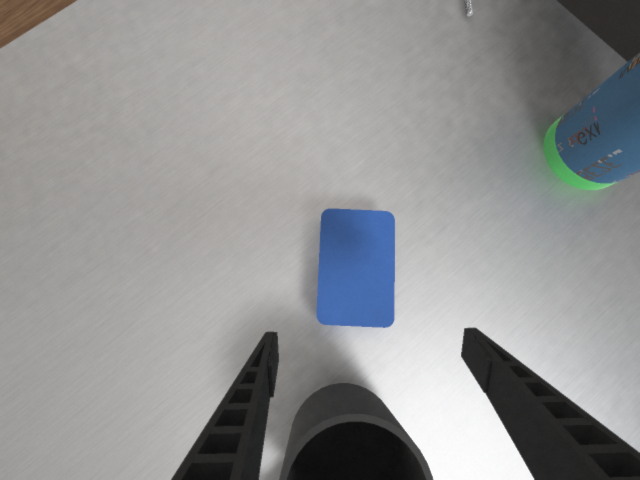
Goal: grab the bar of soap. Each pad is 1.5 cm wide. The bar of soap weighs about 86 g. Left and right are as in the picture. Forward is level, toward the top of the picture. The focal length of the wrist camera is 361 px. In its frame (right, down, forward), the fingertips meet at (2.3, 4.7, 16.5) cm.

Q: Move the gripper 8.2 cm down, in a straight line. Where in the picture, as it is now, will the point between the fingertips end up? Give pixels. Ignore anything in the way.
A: (353, 334)

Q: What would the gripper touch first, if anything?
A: Nothing

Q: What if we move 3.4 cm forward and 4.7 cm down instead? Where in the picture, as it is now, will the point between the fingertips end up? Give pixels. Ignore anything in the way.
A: (357, 279)

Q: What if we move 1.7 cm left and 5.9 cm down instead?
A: (329, 336)

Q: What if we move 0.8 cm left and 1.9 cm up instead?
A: (358, 346)

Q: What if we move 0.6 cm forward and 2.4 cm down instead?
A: (363, 328)
